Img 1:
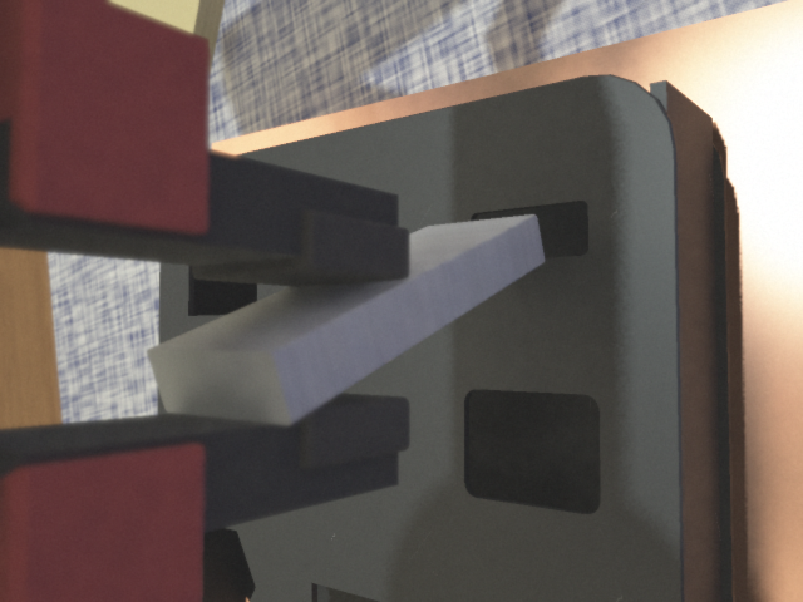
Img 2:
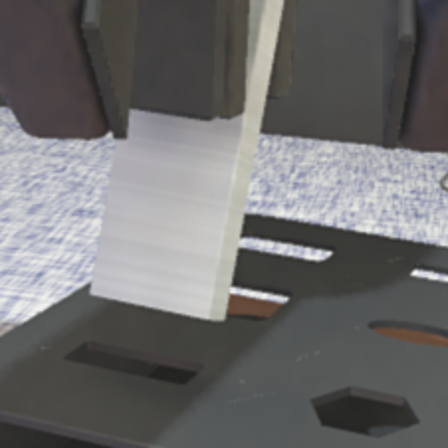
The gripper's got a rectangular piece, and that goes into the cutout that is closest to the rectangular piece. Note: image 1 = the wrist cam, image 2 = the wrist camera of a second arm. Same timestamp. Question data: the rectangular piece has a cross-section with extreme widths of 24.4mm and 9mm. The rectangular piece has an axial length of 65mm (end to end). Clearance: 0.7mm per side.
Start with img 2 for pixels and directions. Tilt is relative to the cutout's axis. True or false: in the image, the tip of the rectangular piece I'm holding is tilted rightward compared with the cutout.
False
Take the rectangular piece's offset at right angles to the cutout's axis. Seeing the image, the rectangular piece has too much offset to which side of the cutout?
The right
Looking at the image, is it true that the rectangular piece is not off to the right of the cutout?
No
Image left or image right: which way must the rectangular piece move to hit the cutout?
Image left
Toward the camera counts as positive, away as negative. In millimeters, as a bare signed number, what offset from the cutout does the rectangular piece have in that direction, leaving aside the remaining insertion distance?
-1.2
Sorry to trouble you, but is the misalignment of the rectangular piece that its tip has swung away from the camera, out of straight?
No
